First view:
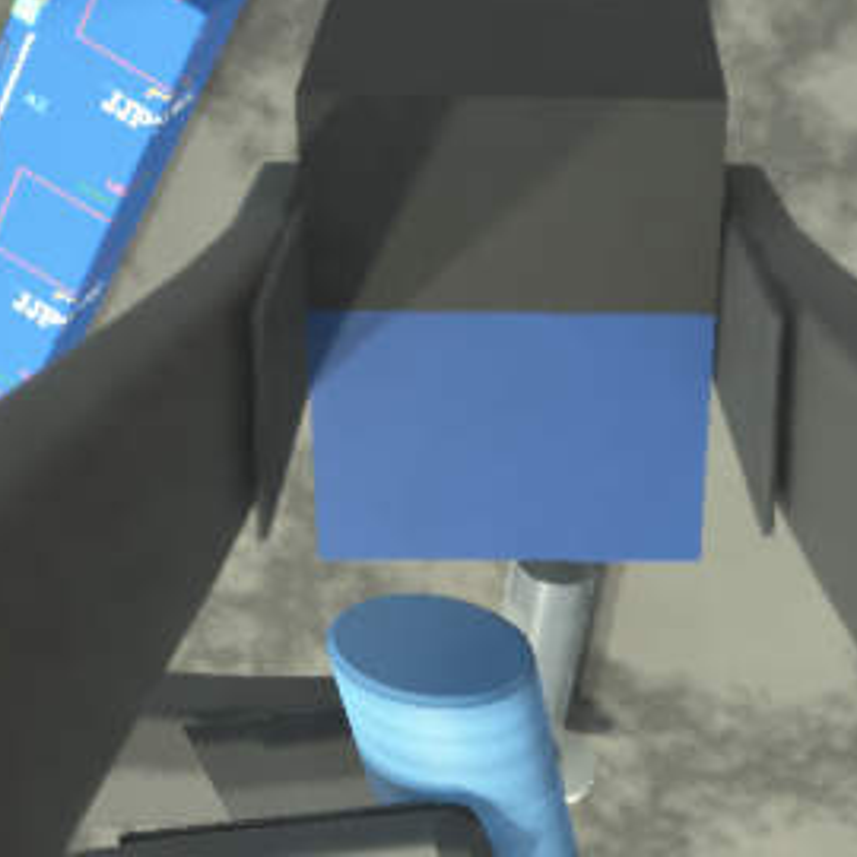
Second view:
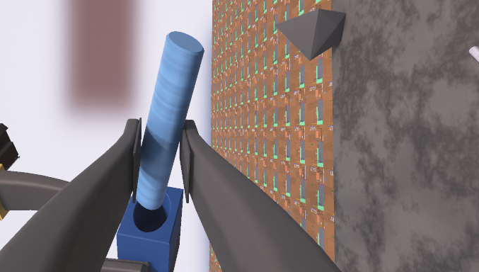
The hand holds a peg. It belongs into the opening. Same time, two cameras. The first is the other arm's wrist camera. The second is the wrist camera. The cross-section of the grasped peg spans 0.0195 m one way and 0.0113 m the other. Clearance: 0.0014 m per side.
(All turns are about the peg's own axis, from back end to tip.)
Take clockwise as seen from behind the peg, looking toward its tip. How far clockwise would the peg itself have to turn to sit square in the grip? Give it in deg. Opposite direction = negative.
11

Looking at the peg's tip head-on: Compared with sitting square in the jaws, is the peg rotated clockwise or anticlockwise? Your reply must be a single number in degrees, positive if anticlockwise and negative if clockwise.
-11

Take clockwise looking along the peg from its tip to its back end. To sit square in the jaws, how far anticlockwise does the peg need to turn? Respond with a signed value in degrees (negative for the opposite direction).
11

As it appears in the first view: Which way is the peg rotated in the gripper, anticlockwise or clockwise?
clockwise
